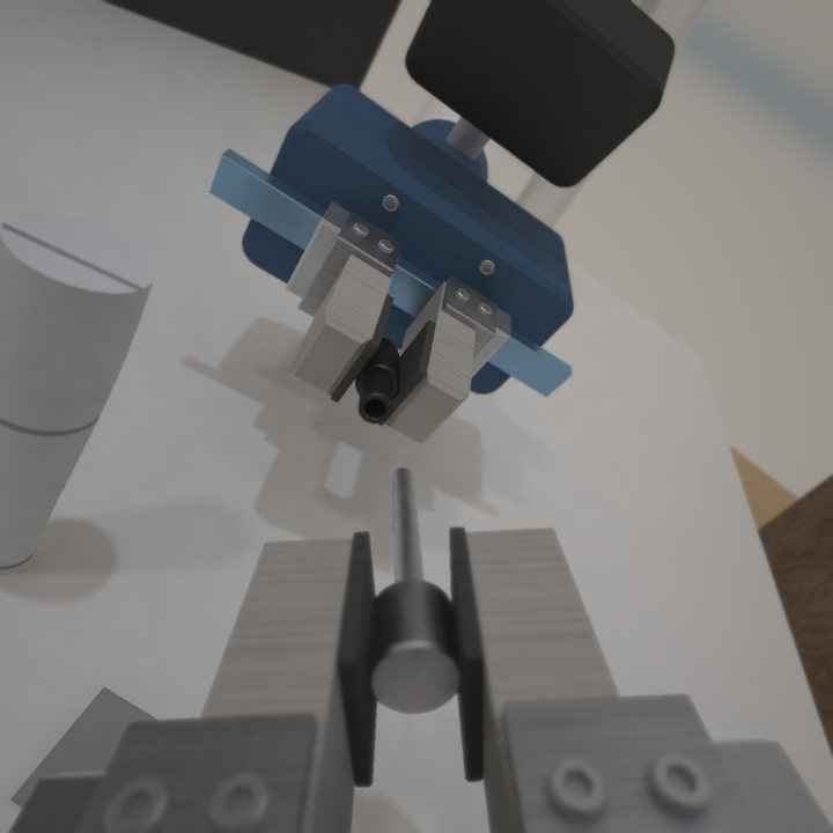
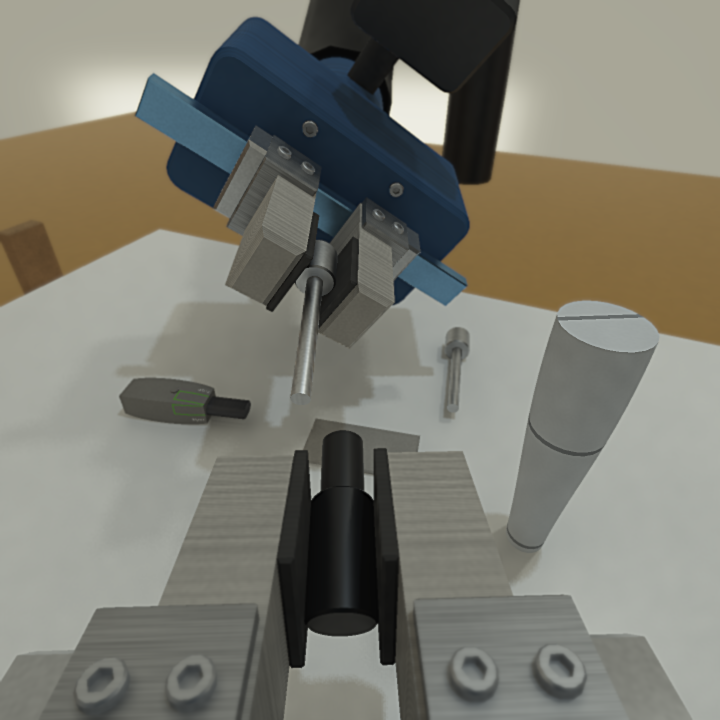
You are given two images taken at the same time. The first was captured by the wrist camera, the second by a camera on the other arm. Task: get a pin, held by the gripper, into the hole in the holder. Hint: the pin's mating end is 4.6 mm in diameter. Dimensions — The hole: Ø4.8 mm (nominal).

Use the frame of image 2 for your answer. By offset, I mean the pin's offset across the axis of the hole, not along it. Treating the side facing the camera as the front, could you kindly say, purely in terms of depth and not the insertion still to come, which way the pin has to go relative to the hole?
Toward the front

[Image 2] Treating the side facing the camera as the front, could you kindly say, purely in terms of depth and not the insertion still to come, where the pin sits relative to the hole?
Behind it

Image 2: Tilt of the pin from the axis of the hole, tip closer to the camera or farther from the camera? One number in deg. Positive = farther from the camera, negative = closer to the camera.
6

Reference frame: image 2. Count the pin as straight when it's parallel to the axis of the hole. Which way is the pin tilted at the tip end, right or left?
Left
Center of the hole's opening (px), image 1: (375, 409)
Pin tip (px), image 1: (402, 477)
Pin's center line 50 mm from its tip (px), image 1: (415, 669)
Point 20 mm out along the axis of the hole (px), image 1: (371, 457)
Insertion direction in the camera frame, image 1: [-0.04, -0.46, 0.89]
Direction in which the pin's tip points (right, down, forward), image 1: [-0.06, -0.35, 0.93]
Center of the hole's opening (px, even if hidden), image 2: (342, 441)
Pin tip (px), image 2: (300, 399)
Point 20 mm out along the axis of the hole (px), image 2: (343, 369)
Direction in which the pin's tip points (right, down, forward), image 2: [-0.01, 0.75, -0.66]
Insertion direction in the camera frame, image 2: [0.03, 0.68, -0.74]
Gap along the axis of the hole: 15 mm
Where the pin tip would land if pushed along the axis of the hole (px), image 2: (295, 454)
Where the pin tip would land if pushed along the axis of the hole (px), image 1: (402, 441)
